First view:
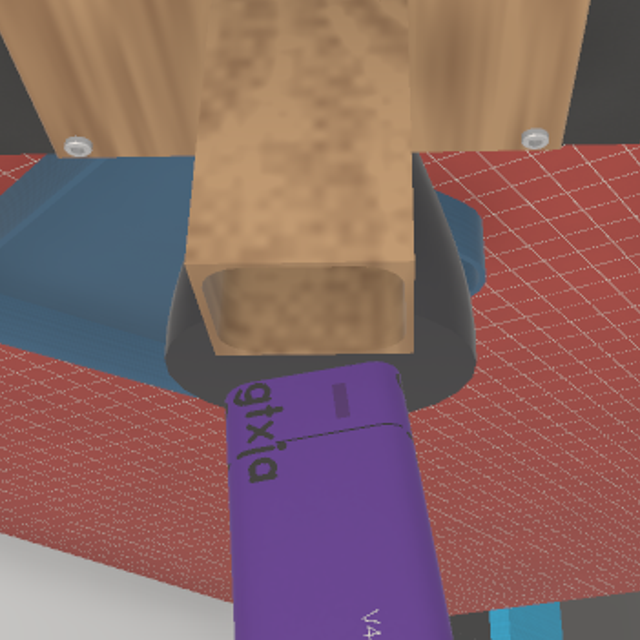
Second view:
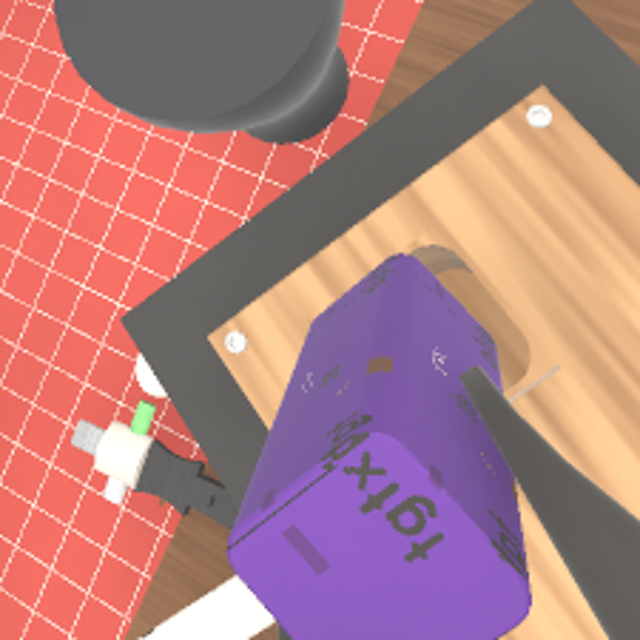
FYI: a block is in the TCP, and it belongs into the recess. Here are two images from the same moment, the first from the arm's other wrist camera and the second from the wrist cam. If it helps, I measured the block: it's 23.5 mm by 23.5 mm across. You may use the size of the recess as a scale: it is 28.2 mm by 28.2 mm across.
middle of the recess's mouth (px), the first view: (307, 312)
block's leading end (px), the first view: (320, 427)
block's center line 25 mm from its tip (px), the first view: (341, 595)
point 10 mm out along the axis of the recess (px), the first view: (305, 378)
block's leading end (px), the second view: (400, 341)
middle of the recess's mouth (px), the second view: (426, 341)
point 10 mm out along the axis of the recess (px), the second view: (419, 339)
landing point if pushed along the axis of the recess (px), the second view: (413, 344)
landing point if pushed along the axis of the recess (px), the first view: (323, 314)
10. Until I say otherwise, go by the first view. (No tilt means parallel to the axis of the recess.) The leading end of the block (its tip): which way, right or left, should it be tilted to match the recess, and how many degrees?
Right, 6.5°
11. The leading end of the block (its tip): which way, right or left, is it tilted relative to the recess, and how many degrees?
Left, 6.5°
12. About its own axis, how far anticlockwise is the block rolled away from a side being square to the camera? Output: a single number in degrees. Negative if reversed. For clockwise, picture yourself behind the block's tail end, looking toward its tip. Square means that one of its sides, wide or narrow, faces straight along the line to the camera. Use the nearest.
2.9
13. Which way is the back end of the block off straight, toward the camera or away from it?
Toward the camera, by 19.5°.
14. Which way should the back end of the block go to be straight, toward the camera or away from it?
Away from the camera, by 19.5°.
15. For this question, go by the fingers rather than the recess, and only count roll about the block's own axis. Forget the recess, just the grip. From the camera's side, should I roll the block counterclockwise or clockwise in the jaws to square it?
clockwise
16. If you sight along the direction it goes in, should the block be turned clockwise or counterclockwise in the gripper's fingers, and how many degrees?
Clockwise, 6.1 degrees
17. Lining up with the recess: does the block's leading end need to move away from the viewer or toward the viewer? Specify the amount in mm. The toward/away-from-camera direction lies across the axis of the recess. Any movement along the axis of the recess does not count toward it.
toward, 0.7 mm
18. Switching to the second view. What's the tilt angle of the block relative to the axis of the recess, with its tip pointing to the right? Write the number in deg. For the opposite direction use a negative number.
-3.7
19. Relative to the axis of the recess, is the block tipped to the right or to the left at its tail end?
right
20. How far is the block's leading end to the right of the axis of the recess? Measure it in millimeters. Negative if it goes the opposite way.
-2.3
